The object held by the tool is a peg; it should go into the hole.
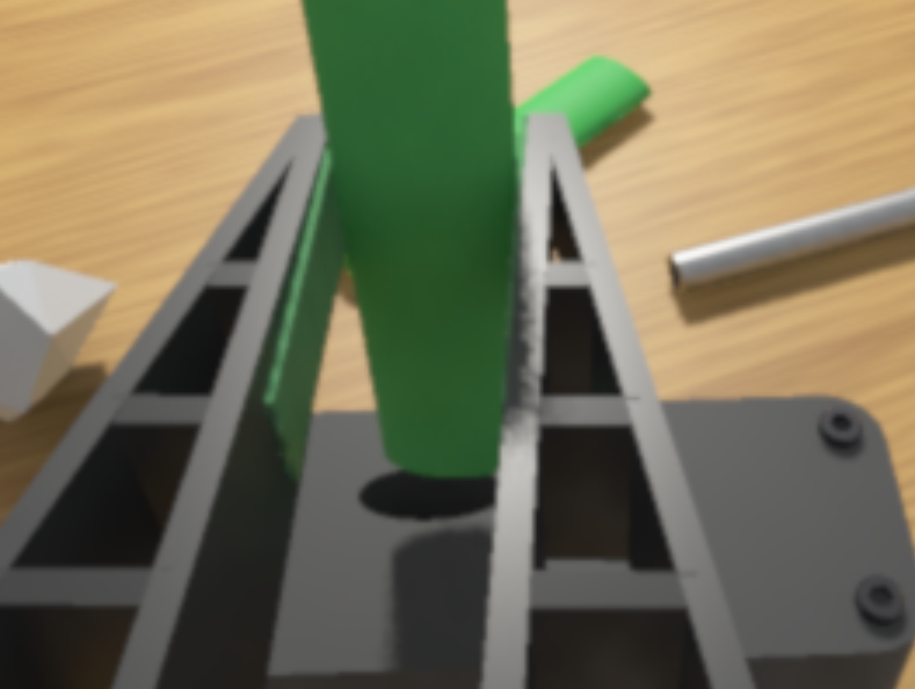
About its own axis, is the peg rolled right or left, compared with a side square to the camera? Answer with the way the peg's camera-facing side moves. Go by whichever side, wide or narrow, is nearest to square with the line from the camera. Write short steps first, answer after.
Across its leading end, its midline runs from [390, 454] to [528, 454]
Square to the camera, that would run from [390, 464] to [527, 444]
So it's rolled about 10° left
Answer: Left
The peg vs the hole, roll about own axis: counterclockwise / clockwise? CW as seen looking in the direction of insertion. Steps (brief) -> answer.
Across its leading end, its midline runs from [390, 454] to [528, 454]
Matched to the hole, that would run from [390, 456] to [528, 451]
So it's rolled about 3° clockwise
Answer: Clockwise
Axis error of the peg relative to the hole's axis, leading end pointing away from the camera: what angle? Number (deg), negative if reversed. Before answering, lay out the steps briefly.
If it were straight, the peg would be seen about 35° from end-on
It's seen about 39° from end-on
Its tail end leans 39 - 35 = 4° away from the camera, so its leading end points towards the camera
Answer: -4
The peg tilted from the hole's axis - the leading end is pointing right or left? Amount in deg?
1° left
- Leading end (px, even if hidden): [459, 454]
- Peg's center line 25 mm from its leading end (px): [439, 294]
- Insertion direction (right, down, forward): [0.01, 0.71, 0.71]
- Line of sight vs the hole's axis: 33°
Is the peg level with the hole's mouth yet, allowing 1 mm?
No
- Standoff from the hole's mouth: 7.1 mm
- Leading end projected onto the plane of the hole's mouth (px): [464, 488]
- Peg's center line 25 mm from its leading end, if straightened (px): [438, 307]
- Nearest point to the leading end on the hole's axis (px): [426, 458]
